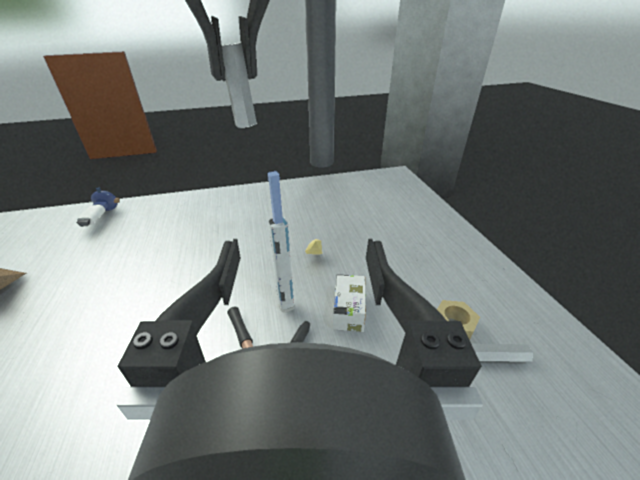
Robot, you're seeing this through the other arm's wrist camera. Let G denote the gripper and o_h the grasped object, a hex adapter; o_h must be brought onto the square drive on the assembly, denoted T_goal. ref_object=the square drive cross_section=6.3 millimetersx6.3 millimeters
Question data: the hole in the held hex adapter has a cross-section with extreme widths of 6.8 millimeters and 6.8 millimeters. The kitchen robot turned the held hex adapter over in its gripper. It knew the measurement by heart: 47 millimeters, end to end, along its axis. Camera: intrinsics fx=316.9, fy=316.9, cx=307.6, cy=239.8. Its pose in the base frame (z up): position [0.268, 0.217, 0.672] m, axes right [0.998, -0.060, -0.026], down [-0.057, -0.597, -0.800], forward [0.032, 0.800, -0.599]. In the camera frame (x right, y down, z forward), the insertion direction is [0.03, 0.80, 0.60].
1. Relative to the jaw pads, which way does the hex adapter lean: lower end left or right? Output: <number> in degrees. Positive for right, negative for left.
+6
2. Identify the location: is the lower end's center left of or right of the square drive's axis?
left
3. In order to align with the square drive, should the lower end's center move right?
yes
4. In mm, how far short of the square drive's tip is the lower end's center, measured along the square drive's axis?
30.4 mm
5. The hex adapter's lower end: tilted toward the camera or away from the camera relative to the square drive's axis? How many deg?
toward, 2 deg
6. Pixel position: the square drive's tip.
(273, 173)
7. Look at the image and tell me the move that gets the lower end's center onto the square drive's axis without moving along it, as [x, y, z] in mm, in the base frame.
[16.0, -14.2, 0.0]
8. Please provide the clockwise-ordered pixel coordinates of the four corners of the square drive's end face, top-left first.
(267, 173), (276, 171), (279, 174), (270, 176)
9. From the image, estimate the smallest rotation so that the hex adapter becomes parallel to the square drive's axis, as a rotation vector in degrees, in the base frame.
[2, 4, 0]
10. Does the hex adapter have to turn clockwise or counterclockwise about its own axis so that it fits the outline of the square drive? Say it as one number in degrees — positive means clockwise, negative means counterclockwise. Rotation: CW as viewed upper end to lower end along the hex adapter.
0
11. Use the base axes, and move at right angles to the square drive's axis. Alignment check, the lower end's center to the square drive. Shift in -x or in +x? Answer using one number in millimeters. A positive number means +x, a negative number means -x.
+16.0
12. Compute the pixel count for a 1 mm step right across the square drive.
1.4
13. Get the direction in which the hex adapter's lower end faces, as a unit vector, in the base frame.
[0.07, -0.03, -1.00]
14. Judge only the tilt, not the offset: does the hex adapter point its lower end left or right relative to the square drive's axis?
right
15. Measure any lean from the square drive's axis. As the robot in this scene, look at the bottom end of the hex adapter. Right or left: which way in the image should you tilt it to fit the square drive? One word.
left
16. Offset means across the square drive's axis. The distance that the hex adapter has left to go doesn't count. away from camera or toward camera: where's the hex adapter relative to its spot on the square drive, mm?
away from camera, 15.8 mm
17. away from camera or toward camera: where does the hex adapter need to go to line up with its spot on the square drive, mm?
toward camera, 15.8 mm
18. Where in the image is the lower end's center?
(246, 124)
